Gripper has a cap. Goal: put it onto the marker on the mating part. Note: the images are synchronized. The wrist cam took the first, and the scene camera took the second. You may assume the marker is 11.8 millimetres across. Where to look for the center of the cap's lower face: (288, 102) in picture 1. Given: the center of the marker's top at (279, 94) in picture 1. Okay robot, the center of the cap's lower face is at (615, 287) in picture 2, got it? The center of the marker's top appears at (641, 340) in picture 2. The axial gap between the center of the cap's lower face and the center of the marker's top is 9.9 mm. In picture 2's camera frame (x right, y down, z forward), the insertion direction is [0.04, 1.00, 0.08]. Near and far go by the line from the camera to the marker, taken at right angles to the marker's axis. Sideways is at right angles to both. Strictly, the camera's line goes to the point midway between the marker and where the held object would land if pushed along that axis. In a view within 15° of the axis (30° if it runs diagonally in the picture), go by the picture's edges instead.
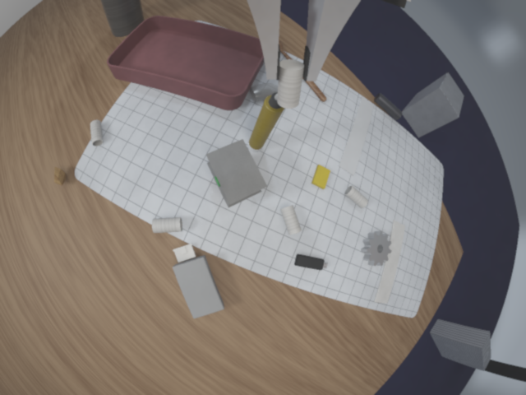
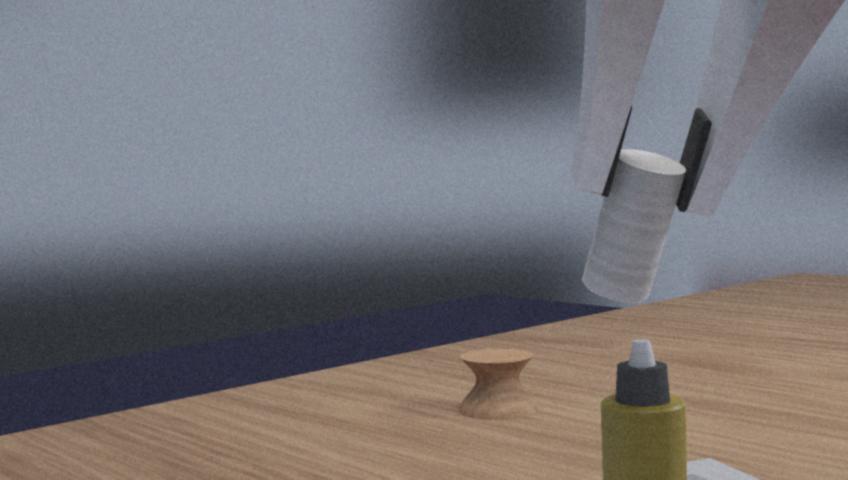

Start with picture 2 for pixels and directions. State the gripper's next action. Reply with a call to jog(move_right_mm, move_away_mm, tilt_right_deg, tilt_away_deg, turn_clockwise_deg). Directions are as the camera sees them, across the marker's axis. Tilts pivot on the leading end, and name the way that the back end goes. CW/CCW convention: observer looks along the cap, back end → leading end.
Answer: jog(5.5, -13.4, -16, 15, 0)
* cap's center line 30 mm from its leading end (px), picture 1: (291, 65)
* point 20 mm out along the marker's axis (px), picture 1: (287, 78)
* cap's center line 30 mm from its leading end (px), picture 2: (649, 165)
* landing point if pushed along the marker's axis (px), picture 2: (616, 330)
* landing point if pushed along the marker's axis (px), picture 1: (284, 109)

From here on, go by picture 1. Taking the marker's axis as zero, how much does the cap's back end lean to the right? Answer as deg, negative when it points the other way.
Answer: -19

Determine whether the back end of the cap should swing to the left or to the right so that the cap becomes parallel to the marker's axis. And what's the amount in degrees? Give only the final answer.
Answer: right, 19°
